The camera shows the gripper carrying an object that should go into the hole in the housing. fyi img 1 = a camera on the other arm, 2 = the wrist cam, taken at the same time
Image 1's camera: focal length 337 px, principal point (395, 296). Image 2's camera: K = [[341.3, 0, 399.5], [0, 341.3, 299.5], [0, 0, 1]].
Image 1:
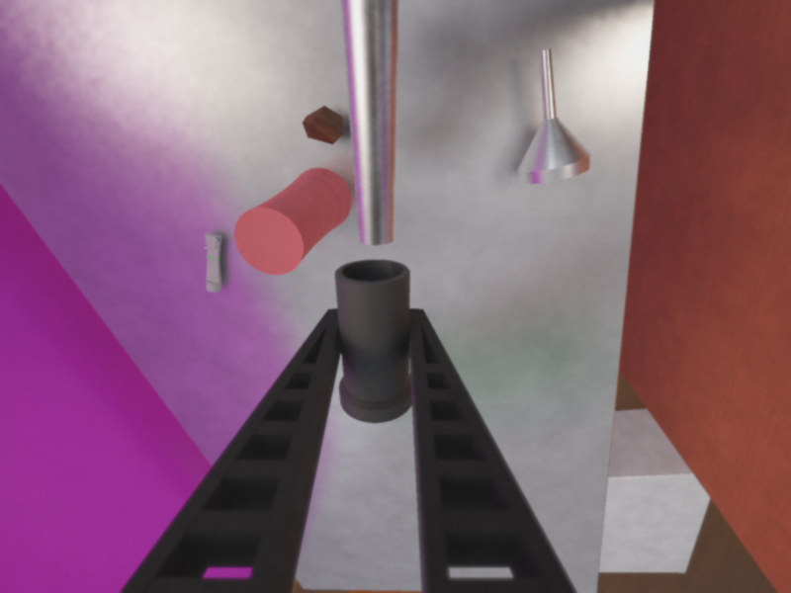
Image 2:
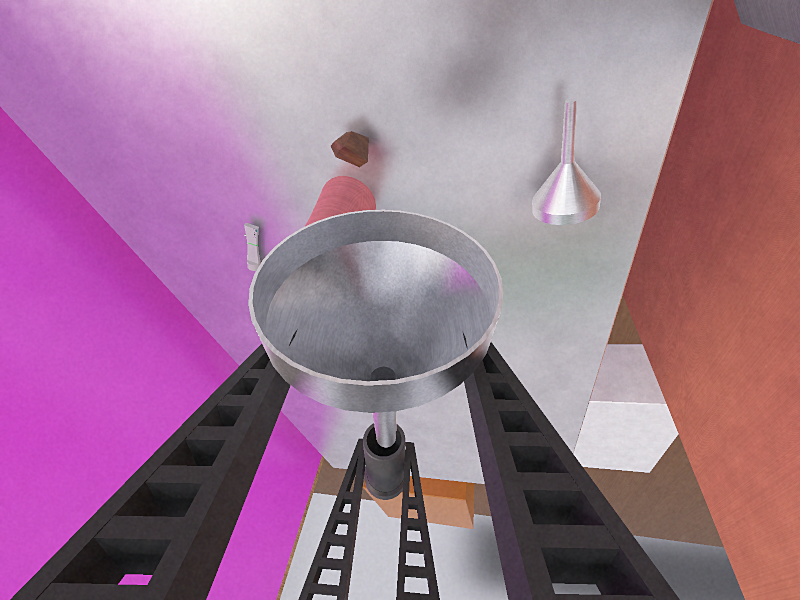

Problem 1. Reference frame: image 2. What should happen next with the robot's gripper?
Tilt the object's rear end 5.2 degrees away from the camera, pivoting on its leading end. Shift the object 4 mm away from the camera. Then push it straight in.
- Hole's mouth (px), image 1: (372, 270)
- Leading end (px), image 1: (376, 239)
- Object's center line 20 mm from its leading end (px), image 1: (374, 142)
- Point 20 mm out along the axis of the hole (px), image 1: (369, 185)
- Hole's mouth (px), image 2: (384, 439)
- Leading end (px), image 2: (386, 437)
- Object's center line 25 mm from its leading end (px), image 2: (384, 409)
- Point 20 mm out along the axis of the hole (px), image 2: (382, 414)
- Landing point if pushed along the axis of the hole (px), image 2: (386, 447)
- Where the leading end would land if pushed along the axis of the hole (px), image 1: (377, 275)

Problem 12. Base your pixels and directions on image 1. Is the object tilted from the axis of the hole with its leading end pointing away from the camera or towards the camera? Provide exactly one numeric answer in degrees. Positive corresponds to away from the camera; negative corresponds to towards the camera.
5.2
